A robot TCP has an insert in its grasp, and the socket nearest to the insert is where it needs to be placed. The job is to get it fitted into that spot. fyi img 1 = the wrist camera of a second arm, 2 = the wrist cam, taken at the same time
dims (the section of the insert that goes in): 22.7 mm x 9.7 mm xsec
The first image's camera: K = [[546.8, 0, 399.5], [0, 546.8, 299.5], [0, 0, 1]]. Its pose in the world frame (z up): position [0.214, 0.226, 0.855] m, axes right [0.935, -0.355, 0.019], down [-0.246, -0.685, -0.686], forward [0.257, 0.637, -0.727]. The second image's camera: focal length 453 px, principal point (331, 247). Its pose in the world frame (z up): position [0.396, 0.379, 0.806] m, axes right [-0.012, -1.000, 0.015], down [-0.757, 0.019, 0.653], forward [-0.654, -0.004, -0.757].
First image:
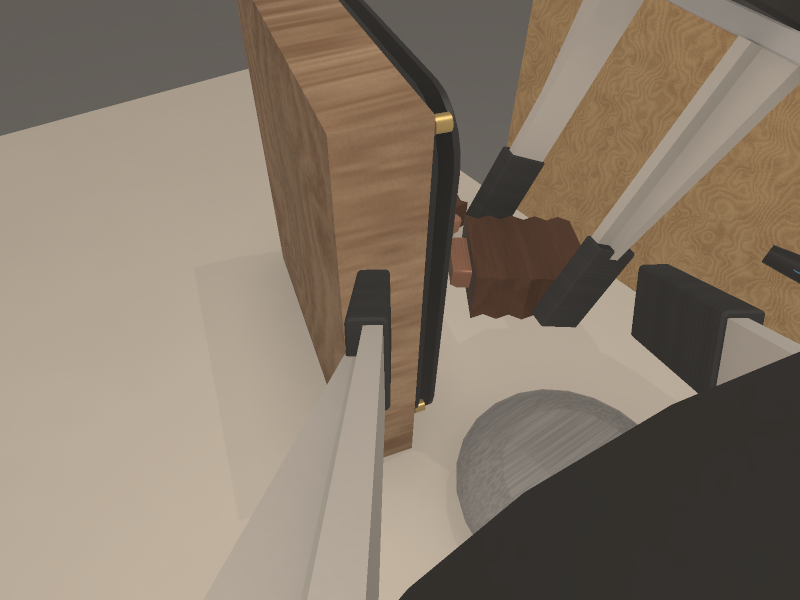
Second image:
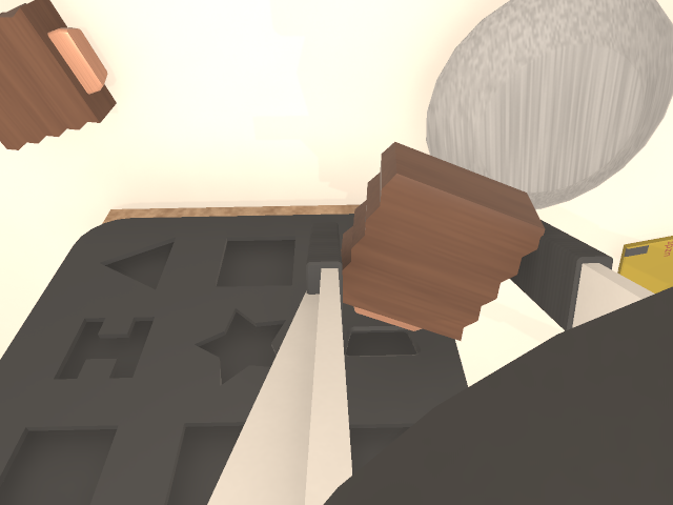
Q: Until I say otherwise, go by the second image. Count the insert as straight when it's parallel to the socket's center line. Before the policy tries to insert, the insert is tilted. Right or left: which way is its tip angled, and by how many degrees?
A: Left, 20.1 degrees

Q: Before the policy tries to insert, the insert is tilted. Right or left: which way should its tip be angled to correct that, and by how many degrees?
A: Right, 20.1 degrees
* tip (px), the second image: (385, 311)
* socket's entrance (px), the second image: (380, 340)

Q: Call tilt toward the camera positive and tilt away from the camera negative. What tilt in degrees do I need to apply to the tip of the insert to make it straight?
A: -4.9°

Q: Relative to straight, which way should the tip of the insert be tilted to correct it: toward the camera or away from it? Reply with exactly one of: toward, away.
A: away
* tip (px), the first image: (449, 263)
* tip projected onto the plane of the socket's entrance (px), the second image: (382, 338)
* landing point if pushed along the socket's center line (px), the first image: (418, 271)

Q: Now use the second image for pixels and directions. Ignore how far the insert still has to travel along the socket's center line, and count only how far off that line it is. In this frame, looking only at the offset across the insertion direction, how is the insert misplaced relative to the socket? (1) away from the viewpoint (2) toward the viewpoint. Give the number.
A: 1

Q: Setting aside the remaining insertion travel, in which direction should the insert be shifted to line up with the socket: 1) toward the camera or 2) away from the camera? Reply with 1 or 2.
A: 1
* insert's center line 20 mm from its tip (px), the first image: (501, 264)
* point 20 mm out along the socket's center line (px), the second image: (384, 298)
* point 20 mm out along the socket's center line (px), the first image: (465, 255)

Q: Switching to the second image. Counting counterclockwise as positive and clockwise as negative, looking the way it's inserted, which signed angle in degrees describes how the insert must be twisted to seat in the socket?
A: 6.3°
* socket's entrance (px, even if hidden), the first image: (417, 267)
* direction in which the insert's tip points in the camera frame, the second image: [-0.34, 0.73, 0.60]
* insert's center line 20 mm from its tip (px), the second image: (414, 266)

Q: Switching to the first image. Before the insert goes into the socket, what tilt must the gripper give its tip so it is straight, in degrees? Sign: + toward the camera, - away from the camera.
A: +13.9°

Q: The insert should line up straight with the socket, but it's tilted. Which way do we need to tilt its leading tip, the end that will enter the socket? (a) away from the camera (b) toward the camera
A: b
